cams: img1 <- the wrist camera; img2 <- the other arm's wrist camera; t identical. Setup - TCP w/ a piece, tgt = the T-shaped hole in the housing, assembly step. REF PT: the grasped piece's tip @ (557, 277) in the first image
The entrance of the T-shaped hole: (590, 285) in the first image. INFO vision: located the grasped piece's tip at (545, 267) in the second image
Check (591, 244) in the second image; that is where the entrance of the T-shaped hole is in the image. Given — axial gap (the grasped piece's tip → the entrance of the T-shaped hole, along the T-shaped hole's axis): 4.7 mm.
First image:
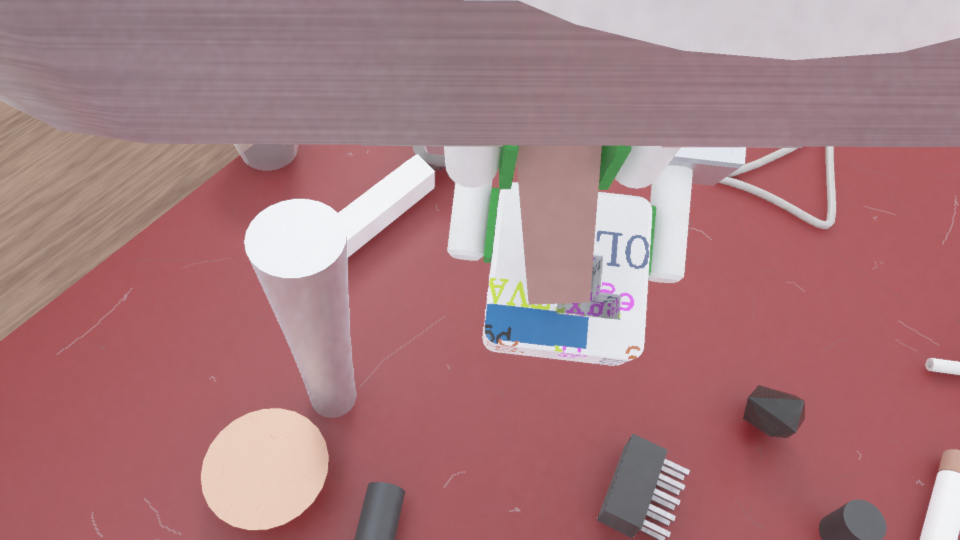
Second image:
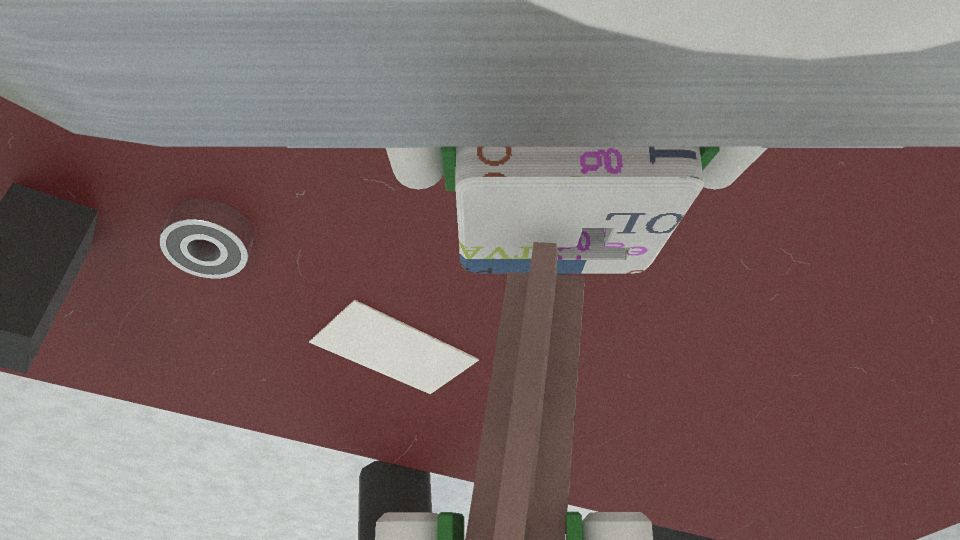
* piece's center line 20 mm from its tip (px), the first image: (557, 233)
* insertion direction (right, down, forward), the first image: [-0.02, 0.22, 0.97]
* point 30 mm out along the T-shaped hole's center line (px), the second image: (601, 400)
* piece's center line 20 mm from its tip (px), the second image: (534, 357)
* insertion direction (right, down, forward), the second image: [0.00, -0.94, 0.34]
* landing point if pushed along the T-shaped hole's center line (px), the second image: (544, 244)
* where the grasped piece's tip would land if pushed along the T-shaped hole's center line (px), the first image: (555, 281)
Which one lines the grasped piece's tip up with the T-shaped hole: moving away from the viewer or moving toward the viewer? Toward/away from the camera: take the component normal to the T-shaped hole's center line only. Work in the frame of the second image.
away
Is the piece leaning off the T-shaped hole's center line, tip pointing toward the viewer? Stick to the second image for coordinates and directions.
no
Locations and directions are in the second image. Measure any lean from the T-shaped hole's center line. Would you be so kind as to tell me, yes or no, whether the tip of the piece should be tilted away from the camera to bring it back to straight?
No
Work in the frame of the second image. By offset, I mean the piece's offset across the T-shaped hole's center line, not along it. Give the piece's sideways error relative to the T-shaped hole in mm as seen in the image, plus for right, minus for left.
-9.0 mm
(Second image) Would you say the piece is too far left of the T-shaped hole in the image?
Yes
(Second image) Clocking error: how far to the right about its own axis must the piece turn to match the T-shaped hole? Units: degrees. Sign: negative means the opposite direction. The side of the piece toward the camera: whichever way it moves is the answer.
+6.7
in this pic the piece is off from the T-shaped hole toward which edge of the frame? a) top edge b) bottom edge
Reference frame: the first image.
a
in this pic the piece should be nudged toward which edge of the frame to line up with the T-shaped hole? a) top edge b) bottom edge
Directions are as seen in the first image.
b
